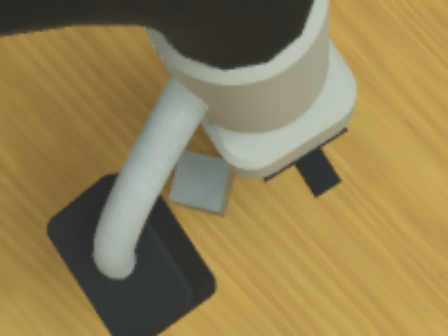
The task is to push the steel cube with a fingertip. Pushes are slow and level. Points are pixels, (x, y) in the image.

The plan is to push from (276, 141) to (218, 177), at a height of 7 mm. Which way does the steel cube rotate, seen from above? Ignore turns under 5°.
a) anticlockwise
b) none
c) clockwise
b
